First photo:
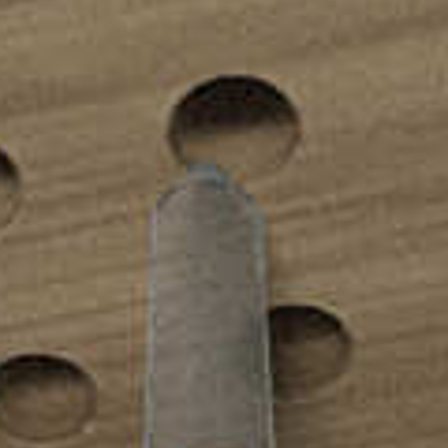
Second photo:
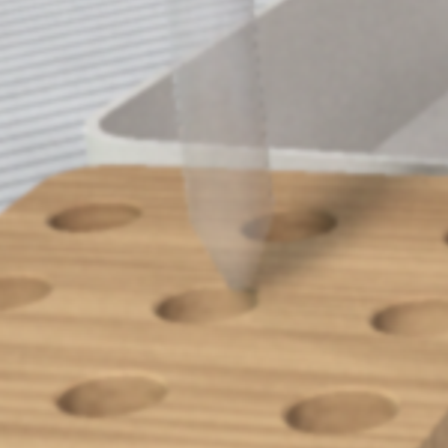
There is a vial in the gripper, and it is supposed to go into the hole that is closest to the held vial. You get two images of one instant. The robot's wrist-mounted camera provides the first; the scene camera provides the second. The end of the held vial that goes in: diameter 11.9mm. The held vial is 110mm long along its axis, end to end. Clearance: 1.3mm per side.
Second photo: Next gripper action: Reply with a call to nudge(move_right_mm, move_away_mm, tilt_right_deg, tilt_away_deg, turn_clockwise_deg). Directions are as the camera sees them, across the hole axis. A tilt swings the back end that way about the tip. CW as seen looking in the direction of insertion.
nudge(-4.9, -1.1, 0, 0, 0)
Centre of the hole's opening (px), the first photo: (234, 134)
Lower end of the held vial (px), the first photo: (206, 171)
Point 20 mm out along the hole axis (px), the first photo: (237, 236)
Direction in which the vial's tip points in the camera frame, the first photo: [-0.01, -0.60, 0.80]
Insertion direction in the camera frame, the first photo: [-0.01, -0.60, 0.80]
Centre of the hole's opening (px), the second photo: (206, 302)
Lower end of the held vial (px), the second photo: (239, 286)
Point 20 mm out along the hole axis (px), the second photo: (191, 167)
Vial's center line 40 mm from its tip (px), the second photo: (209, 10)
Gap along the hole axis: 1.4 mm
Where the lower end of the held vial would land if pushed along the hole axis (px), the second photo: (240, 296)
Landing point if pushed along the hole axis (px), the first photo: (206, 164)
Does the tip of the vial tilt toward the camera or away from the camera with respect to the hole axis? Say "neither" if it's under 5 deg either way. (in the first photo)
neither
